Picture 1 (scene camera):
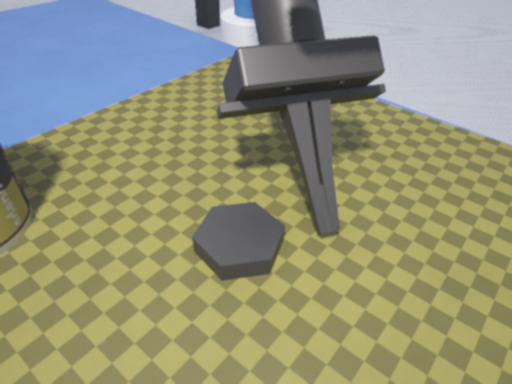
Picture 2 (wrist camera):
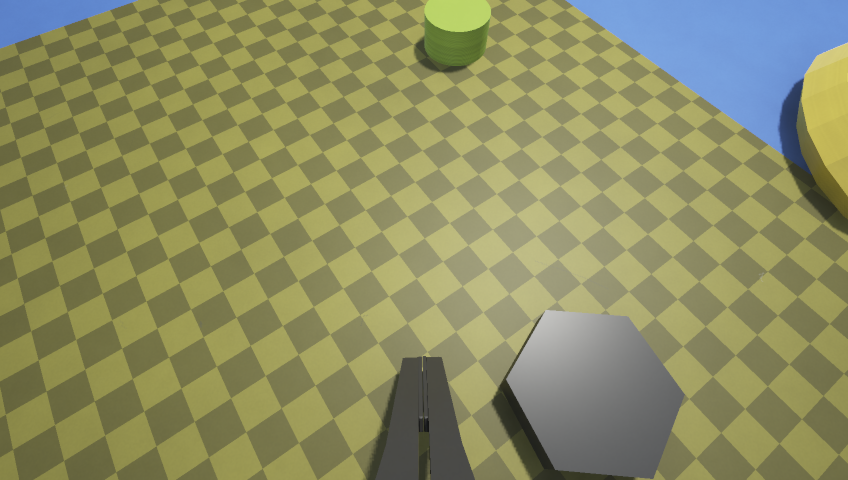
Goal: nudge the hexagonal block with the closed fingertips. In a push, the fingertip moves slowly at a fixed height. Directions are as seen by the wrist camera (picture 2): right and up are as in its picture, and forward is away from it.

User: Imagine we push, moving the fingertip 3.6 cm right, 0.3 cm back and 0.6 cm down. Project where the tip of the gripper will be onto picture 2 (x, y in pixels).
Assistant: [527, 381]

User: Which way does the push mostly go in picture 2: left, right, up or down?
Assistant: right

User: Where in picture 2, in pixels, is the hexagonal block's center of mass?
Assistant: [587, 389]

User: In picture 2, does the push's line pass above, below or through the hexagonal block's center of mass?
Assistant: Through it

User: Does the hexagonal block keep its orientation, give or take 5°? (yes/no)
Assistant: yes

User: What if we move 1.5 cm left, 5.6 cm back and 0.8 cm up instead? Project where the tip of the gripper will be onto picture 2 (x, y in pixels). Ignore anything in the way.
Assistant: [350, 401]

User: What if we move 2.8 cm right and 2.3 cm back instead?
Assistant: [517, 386]

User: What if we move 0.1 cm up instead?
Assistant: [423, 360]
